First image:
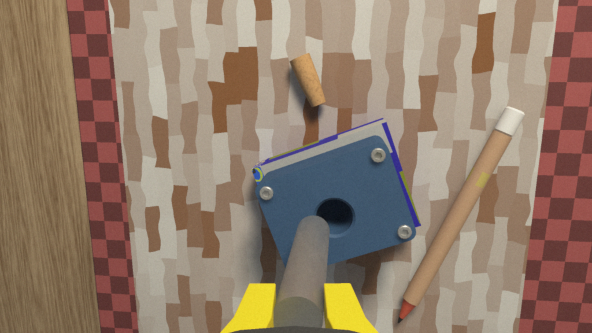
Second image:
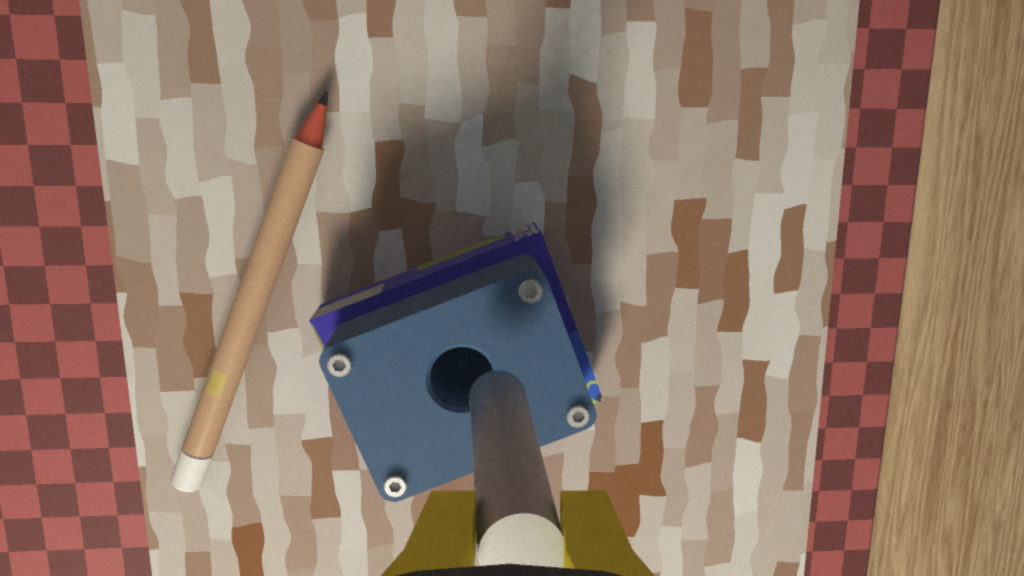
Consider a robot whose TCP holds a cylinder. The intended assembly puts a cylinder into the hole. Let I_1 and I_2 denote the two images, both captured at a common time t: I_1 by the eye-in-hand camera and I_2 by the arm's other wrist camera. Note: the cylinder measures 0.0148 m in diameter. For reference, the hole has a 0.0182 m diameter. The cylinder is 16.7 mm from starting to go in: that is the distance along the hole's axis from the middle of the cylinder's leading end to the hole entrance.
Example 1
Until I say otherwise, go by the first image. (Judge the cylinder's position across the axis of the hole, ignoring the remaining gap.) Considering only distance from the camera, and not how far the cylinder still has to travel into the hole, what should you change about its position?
Move it closer to the camera

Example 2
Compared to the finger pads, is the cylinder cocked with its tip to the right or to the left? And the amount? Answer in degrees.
Right, 5 degrees
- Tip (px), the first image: [313, 230]
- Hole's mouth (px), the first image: [334, 217]
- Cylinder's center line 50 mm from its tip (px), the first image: [303, 284]
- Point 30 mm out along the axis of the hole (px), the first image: [333, 241]
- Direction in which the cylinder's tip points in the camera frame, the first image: [0.11, -0.21, 0.97]
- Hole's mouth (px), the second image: [461, 378]
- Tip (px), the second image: [497, 397]
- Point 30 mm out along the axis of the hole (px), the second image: [463, 421]
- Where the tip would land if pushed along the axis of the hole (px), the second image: [494, 375]
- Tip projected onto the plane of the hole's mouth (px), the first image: [315, 218]
